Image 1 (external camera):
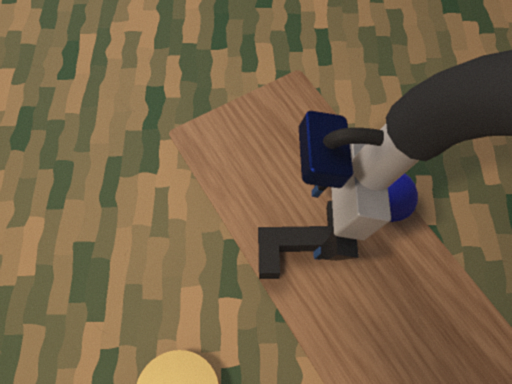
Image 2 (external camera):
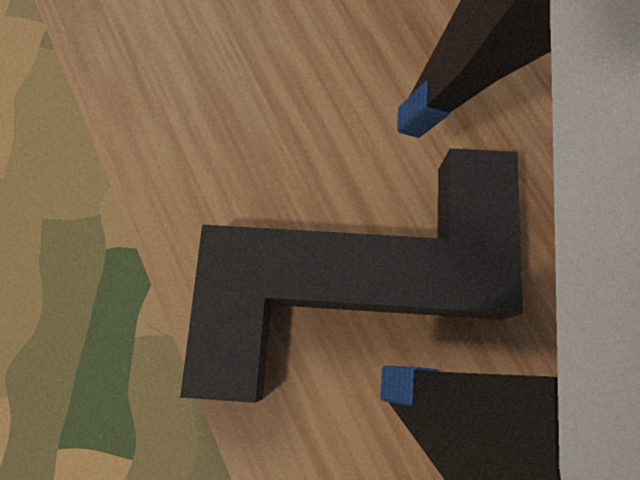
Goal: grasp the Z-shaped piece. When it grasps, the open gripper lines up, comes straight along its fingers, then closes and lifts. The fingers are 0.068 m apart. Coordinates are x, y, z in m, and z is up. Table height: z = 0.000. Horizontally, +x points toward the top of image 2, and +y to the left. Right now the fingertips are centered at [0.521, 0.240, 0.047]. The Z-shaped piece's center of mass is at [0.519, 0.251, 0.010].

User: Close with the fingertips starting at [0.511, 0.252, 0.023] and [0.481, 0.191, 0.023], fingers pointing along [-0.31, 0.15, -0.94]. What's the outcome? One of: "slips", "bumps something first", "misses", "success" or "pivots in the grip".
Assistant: misses
